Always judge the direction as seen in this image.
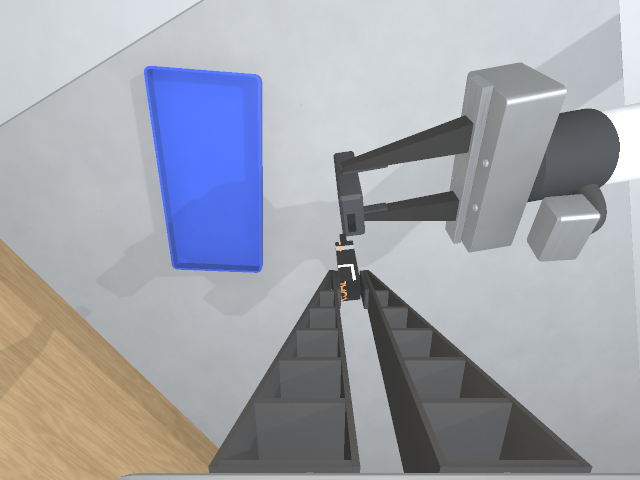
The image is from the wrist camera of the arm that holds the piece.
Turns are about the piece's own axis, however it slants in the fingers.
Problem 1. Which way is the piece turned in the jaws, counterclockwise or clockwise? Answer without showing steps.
counterclockwise
